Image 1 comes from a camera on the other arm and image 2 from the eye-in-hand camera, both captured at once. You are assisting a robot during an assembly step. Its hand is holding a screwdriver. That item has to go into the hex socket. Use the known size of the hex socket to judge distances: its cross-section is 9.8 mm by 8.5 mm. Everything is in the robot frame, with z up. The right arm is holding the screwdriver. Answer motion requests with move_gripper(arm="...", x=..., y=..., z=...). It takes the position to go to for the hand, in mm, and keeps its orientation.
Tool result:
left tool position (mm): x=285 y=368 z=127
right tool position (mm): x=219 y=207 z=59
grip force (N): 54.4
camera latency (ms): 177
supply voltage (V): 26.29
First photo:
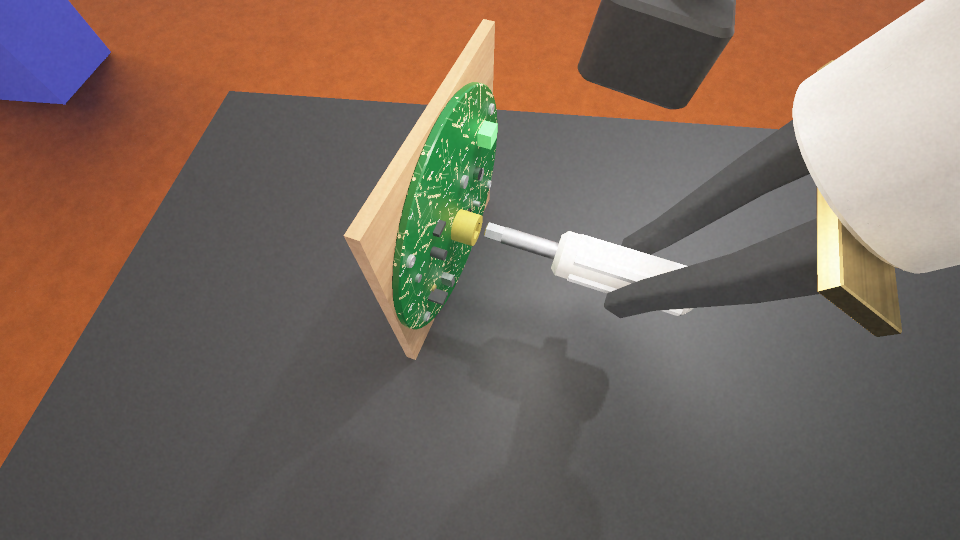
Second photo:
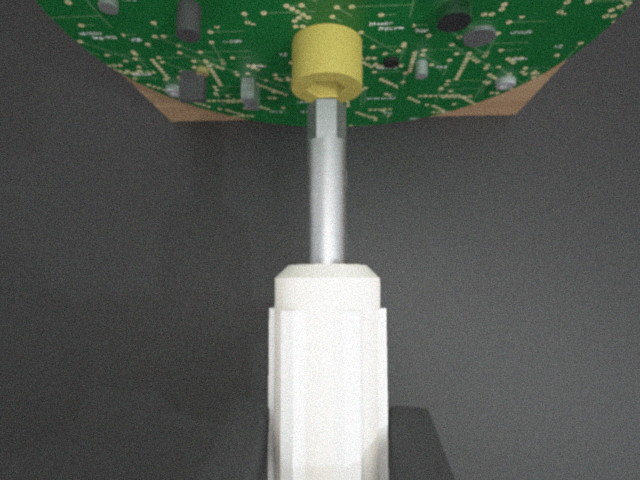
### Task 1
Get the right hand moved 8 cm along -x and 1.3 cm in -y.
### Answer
move_gripper(arm="right", x=139, y=194, z=59)
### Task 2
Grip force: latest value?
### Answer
54.4 N
